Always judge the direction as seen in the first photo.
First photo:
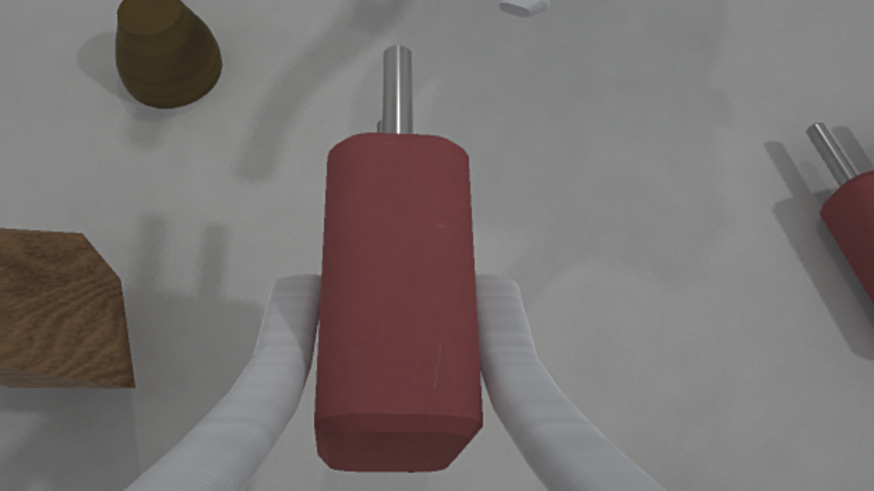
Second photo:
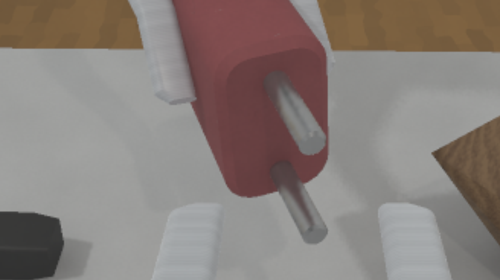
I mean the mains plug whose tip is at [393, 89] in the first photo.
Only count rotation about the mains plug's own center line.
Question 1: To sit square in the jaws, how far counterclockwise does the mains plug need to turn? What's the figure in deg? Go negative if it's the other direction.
4.1
